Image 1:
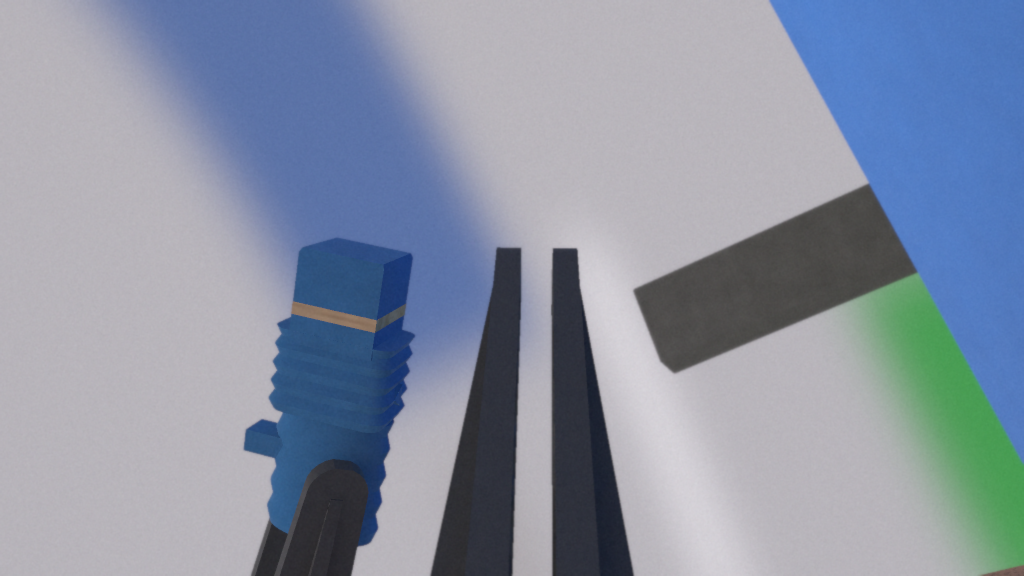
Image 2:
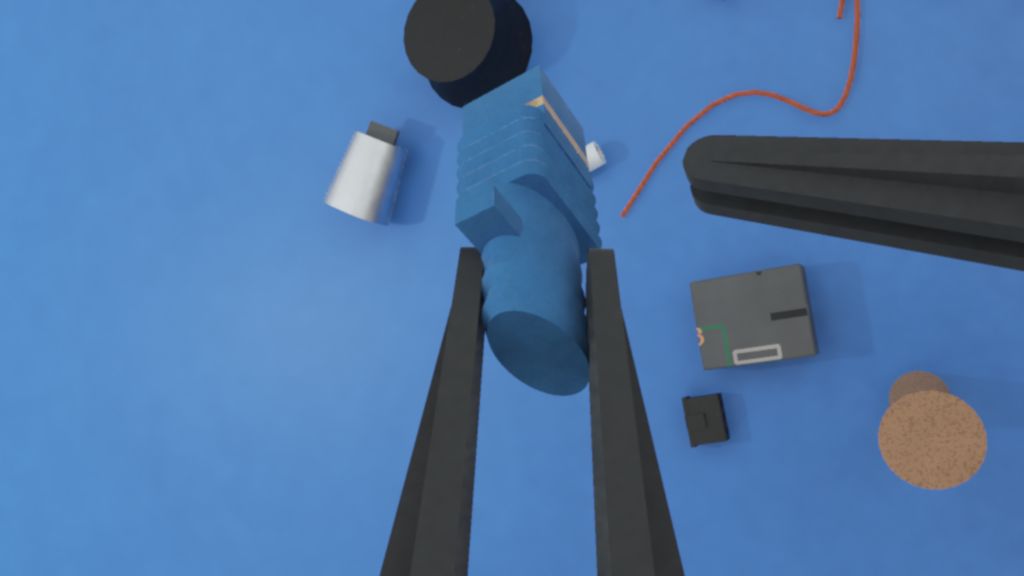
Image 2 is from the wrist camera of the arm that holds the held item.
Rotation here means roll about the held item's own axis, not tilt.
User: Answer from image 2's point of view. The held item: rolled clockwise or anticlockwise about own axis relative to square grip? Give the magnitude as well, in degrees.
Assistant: 30.9 deg anticlockwise
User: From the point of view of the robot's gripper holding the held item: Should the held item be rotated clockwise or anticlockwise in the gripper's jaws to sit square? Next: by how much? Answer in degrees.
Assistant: 30.9 deg clockwise
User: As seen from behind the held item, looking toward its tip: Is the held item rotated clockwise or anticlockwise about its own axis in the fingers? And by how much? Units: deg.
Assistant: 30.9 deg anticlockwise
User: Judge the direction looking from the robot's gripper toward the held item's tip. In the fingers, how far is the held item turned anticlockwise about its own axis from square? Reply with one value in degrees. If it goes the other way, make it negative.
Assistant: 30.9
